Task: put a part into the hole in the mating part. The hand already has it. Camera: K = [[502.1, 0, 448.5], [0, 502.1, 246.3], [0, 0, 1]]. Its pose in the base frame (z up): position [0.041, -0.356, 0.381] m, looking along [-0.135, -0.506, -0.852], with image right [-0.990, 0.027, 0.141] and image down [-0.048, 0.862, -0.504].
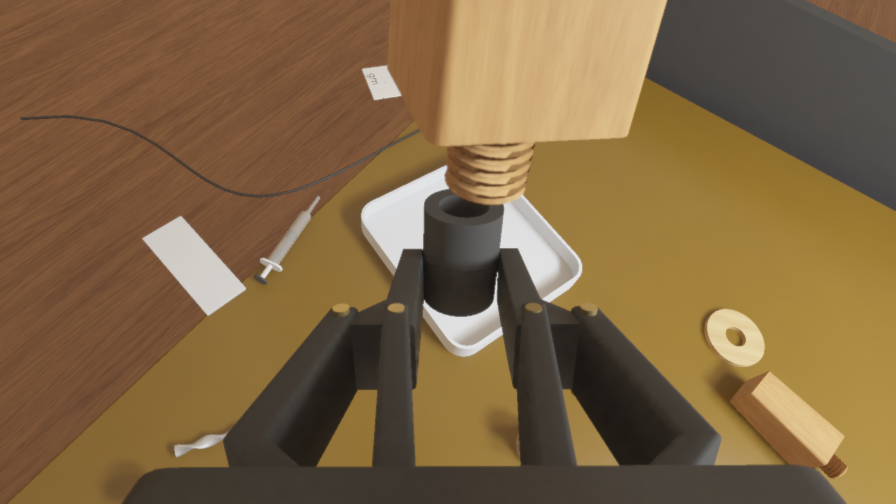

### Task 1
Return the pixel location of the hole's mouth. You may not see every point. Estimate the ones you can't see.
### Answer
x=464, y=205

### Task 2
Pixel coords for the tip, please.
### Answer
x=484, y=183

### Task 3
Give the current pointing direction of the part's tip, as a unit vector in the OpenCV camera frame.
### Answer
[-0.09, 0.79, 0.61]

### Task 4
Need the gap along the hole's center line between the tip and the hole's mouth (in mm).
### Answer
39 mm

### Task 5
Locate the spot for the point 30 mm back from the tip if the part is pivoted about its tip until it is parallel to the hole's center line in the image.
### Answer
x=499, y=10

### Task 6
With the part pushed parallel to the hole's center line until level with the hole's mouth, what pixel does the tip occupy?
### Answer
x=470, y=338

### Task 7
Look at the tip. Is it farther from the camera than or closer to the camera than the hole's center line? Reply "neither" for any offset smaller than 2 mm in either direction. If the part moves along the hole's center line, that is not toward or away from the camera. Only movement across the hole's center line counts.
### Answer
Closer

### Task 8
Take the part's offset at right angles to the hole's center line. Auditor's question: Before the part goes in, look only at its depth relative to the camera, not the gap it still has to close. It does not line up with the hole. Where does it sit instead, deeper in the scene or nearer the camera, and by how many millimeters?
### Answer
Nearer the camera, 66 mm

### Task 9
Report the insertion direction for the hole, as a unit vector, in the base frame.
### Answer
[-0.07, 0.46, -0.89]

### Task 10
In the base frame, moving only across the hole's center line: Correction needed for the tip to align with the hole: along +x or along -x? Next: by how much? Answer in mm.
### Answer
-x, 6 mm

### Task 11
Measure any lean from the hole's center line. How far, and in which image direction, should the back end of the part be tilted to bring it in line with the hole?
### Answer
3° to the left

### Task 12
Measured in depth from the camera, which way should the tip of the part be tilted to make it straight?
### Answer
Toward the camera

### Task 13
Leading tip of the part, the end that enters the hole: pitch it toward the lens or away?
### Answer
Toward the lens

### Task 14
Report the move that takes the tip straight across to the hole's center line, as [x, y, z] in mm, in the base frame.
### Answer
[-6.0, -59.0, -30.1]

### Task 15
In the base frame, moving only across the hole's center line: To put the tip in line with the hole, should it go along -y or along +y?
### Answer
-y
